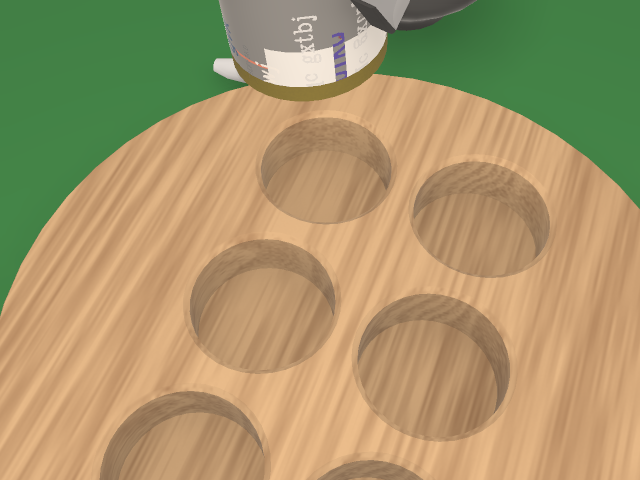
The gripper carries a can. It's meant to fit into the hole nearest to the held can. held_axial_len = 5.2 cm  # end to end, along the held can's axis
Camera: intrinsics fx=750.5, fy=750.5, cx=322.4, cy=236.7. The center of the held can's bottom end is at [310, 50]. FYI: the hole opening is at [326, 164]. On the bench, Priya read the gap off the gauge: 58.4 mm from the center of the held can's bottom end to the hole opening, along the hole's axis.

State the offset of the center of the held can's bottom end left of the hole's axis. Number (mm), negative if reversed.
5.3

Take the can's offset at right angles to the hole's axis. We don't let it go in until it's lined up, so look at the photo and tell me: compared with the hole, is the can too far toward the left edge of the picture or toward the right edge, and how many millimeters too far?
Toward the left edge, 5.3 mm

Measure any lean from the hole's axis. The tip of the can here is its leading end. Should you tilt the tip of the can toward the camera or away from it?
away

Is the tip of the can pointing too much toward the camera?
Yes

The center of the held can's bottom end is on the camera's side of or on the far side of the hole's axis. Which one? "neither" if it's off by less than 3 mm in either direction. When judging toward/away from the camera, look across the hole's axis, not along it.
neither
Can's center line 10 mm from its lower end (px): [306, 24]
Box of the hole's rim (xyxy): [260, 114, 391, 219]
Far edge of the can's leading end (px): [310, 4]
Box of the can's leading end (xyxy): [240, 4, 380, 101]
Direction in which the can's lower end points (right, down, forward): [0.08, 0.56, 0.82]
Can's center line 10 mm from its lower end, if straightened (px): [309, 25]
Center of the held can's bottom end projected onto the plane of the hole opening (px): [312, 163]
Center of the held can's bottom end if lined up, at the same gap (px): [327, 51]
